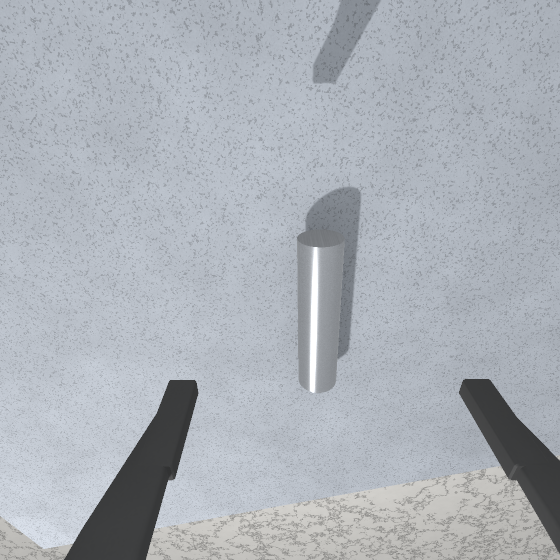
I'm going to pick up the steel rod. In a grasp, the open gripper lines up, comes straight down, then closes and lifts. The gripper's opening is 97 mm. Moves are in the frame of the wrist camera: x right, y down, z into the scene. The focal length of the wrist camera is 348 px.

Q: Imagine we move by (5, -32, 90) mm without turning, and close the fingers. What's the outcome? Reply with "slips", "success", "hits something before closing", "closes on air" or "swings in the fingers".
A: success

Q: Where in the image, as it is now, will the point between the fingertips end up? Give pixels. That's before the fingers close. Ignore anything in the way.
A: (315, 291)

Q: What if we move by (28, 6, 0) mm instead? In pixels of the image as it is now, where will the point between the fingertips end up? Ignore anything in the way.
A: (404, 402)

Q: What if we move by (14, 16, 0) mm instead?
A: (365, 430)
